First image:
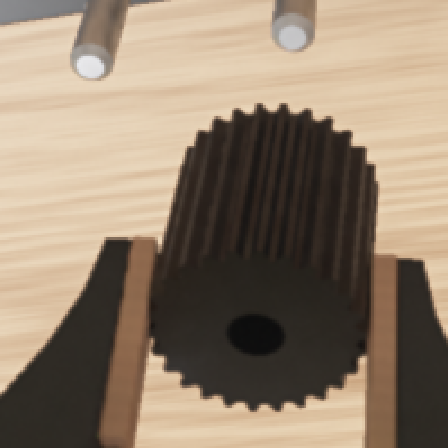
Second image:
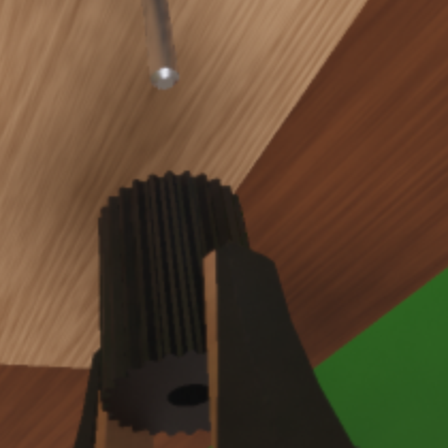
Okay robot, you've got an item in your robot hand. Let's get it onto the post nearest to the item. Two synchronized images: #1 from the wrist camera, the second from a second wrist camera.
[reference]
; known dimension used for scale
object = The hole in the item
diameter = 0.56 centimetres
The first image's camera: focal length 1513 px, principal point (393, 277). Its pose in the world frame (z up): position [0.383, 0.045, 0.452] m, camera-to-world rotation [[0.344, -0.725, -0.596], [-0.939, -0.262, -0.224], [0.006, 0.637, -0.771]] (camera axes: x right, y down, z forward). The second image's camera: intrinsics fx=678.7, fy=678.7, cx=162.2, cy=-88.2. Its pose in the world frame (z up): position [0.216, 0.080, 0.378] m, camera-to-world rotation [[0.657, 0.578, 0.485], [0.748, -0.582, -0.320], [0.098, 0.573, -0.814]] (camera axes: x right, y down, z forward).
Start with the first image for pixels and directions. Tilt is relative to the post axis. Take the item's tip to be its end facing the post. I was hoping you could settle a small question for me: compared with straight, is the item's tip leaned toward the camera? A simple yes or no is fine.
Yes

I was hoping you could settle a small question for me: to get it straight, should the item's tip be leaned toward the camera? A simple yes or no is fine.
No

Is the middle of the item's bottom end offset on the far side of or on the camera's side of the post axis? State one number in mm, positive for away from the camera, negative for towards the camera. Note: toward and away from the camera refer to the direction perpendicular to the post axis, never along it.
2.4

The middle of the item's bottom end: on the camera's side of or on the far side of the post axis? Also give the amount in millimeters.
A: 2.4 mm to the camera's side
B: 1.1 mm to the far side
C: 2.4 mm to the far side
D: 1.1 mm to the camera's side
C
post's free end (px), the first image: (292, 37)
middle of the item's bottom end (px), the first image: (279, 184)
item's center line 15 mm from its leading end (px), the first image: (265, 278)
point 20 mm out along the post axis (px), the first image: (284, 132)
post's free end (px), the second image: (165, 83)
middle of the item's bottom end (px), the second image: (170, 217)
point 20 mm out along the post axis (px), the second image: (178, 183)
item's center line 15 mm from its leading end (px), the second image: (182, 323)
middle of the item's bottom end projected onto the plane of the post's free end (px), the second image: (154, 78)
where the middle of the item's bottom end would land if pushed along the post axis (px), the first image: (291, 55)

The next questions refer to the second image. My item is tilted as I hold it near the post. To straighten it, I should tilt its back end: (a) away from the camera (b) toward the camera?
a

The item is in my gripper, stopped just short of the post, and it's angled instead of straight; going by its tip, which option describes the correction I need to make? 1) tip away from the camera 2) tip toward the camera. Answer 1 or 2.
2
